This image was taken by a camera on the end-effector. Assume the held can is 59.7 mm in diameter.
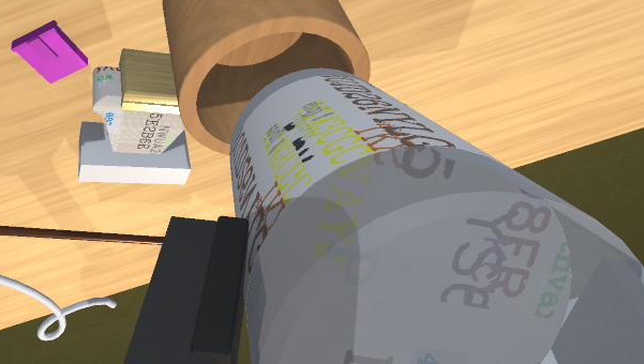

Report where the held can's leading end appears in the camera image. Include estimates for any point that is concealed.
(315, 152)
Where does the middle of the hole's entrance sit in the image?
(276, 96)
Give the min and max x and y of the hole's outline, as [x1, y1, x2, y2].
[196, 32, 354, 148]
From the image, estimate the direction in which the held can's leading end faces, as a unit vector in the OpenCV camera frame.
[-0.05, -0.23, 0.97]
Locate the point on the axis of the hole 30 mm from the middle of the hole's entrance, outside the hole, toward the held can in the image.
(297, 157)
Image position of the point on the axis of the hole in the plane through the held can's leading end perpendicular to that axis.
(296, 154)
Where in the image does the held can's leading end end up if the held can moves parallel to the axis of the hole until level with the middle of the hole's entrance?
(293, 94)
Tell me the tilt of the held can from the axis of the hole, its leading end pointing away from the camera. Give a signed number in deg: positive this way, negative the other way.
34.1
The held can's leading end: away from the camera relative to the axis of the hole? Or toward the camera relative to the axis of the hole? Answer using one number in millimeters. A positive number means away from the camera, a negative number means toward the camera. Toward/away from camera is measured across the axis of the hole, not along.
2.4
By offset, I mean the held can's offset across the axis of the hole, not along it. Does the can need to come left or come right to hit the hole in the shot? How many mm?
Left, 6.3 mm
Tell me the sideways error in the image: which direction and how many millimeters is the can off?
Right, 6.3 mm
